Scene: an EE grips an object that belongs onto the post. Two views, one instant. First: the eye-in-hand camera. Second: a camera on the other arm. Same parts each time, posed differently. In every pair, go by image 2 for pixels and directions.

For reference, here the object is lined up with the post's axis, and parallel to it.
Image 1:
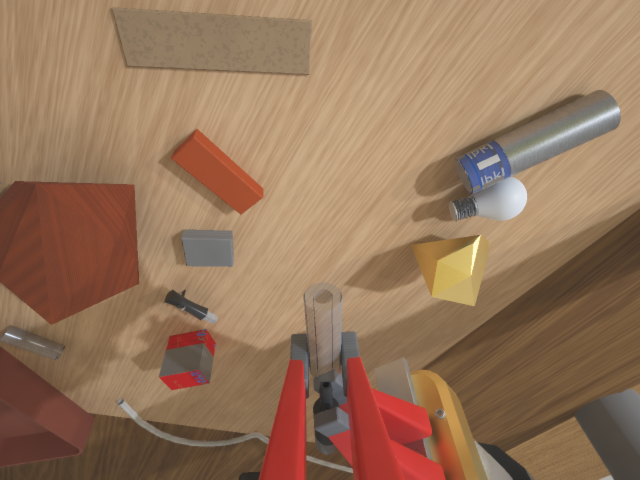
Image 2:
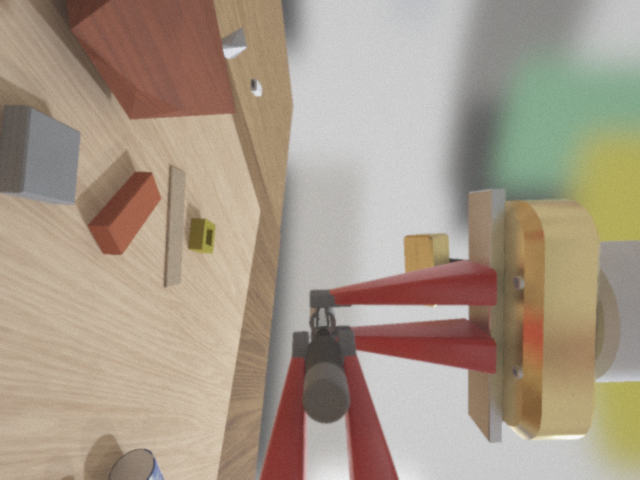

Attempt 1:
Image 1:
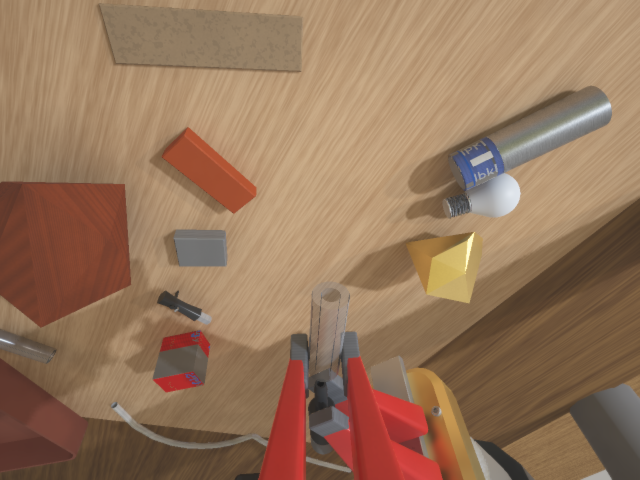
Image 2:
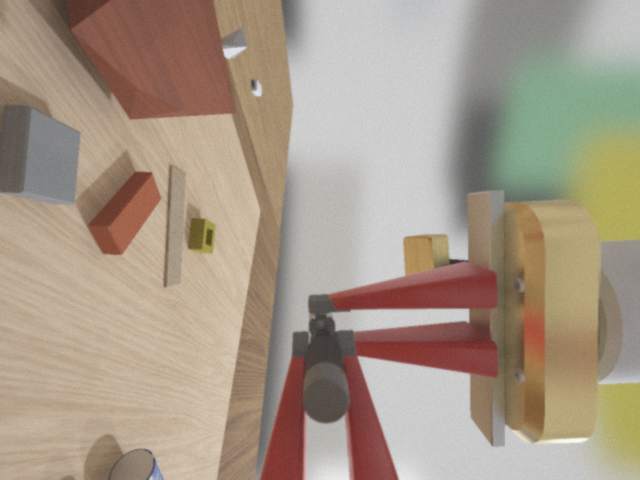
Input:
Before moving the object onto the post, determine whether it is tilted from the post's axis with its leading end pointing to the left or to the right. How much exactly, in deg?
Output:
right, 1 degree
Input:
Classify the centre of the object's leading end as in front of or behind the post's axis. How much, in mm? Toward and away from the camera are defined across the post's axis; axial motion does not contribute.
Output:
behind, 1 mm
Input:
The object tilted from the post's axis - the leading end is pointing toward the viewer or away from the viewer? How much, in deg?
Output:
toward, 5 degrees
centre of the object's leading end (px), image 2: x=322, y=327
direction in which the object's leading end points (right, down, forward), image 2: [0.02, -0.01, -1.00]
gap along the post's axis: 9 mm

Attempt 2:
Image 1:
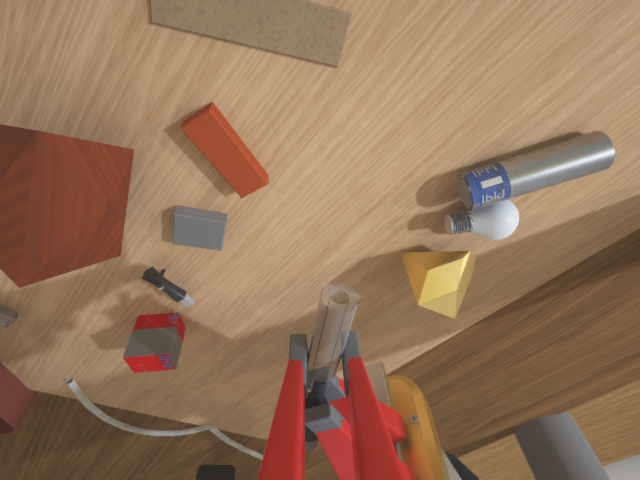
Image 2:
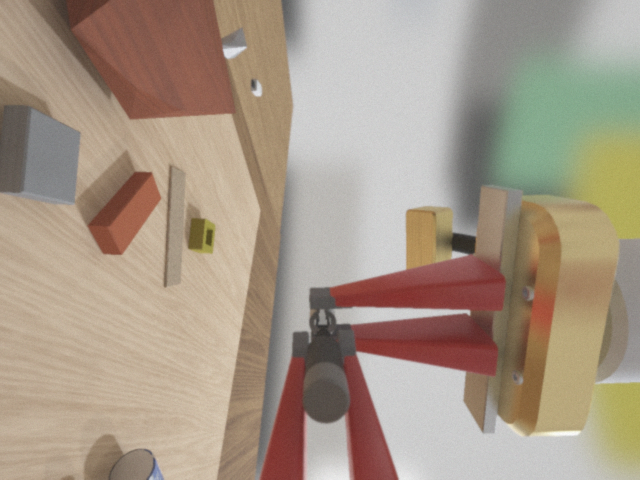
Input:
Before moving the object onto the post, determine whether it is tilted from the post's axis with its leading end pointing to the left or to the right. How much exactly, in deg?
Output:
0 degrees
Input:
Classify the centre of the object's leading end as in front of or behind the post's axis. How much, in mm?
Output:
in front, 1 mm
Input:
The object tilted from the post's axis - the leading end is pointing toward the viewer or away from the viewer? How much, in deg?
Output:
0 degrees
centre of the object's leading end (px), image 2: x=322, y=322
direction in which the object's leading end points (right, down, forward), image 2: [0.01, 0.07, -1.00]
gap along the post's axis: 8 mm
